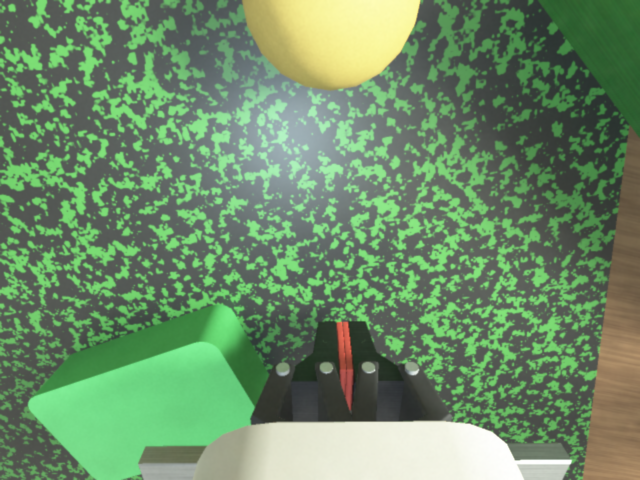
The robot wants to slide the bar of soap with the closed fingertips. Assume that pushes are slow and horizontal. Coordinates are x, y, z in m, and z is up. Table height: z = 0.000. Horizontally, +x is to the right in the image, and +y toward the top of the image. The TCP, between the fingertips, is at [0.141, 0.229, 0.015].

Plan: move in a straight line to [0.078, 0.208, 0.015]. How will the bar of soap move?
It slides along with almost no turn.
